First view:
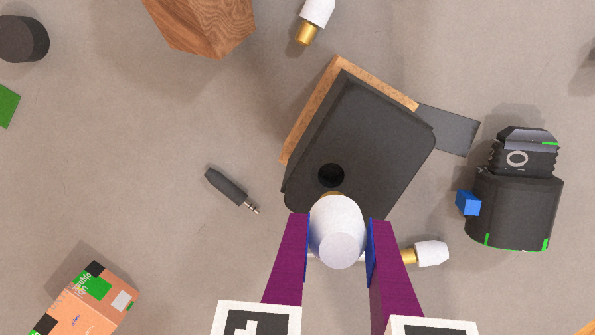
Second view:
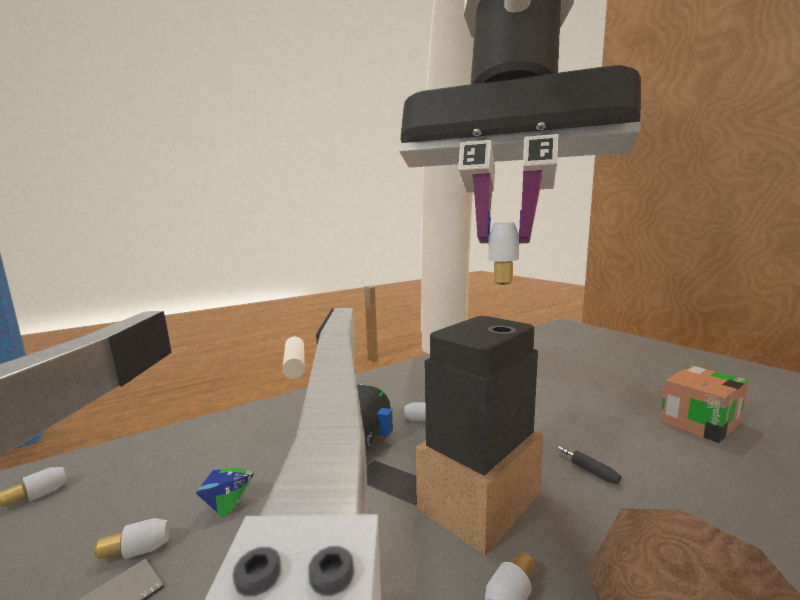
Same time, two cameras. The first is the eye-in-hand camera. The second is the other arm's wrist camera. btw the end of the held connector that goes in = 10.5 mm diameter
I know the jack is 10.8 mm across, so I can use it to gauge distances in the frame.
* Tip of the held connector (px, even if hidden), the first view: (333, 203)
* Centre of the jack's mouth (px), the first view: (331, 175)
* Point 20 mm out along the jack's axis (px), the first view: (332, 192)
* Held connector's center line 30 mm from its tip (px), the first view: (338, 242)
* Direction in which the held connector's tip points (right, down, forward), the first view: [0.03, -0.28, 0.96]
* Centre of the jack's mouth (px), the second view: (501, 329)
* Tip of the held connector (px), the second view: (503, 283)
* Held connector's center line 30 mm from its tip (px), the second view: (503, 231)
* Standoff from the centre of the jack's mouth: 27.3 mm
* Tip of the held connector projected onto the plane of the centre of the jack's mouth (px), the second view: (501, 328)
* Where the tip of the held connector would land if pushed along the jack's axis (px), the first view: (331, 179)

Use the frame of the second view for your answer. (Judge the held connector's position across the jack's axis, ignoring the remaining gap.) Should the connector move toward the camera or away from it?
toward

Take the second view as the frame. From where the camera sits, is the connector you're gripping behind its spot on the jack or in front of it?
Behind
